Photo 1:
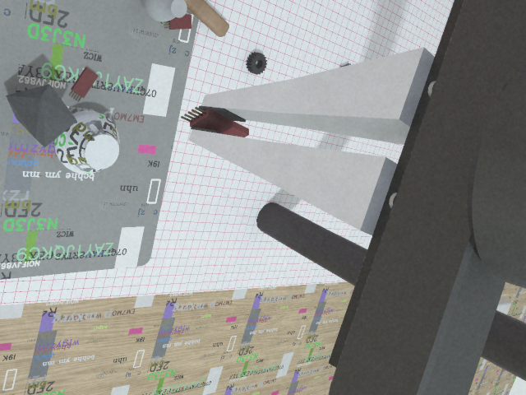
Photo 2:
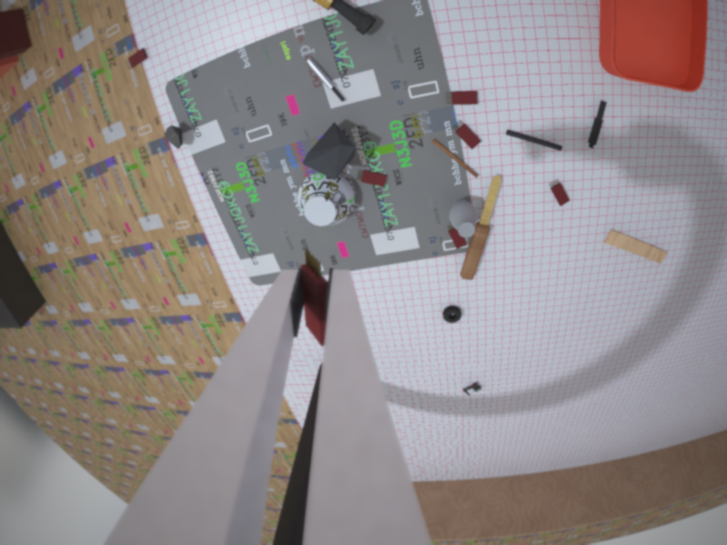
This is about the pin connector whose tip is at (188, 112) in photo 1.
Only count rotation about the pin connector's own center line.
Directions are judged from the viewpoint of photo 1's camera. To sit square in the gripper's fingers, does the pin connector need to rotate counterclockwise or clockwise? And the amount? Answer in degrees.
29.4° clockwise

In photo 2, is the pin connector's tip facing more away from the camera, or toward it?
toward

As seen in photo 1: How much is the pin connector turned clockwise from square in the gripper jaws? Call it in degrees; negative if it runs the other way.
-29.4

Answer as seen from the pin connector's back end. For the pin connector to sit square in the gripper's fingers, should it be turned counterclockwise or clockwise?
counterclockwise
